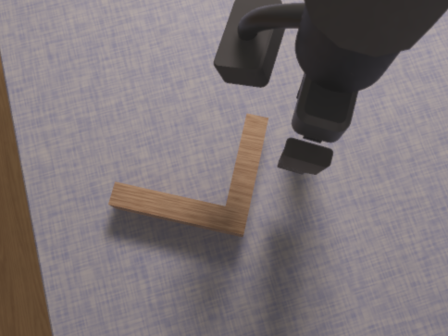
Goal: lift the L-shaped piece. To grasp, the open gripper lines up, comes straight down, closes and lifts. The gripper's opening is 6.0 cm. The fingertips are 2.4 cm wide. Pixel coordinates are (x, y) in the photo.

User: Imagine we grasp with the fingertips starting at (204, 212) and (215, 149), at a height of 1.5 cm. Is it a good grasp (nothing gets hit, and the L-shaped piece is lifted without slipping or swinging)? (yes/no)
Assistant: no
